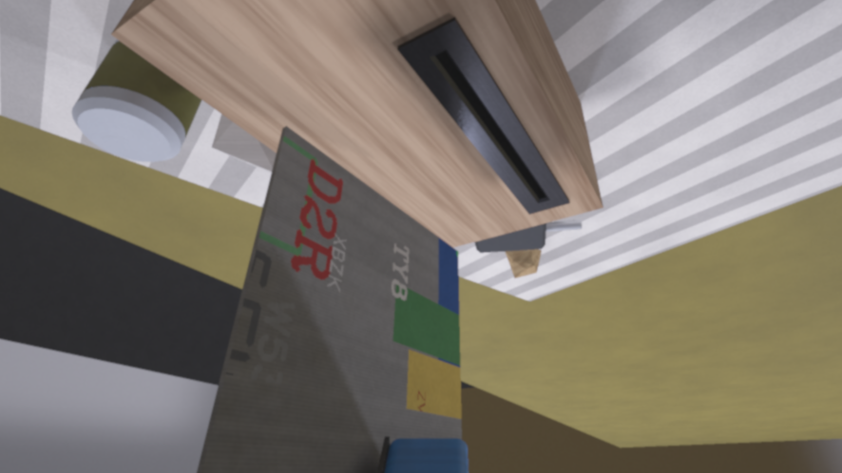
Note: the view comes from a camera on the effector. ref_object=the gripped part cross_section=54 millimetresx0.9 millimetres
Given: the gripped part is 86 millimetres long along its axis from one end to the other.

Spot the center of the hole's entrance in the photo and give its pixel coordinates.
[501, 142]
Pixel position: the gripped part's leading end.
[389, 202]
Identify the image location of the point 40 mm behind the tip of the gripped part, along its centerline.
[373, 414]
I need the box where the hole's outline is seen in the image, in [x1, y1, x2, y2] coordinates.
[435, 54, 546, 201]
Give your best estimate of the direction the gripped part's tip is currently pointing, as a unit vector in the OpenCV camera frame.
[-0.01, -0.85, 0.52]
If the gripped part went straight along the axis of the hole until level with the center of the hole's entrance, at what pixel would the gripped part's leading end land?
[395, 137]
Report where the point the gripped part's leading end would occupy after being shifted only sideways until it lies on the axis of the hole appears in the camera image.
[506, 206]
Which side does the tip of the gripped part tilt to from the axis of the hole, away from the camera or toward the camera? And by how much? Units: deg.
toward, 1.2 degrees
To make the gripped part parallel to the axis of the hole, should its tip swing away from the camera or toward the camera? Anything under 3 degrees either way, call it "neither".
neither
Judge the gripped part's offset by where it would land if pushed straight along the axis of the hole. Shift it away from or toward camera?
Away
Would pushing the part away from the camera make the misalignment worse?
No
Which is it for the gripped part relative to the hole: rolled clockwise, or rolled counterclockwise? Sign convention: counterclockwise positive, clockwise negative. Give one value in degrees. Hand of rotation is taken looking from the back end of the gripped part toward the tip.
1.6
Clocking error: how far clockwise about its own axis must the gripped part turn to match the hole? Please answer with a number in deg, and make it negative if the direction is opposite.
1.6
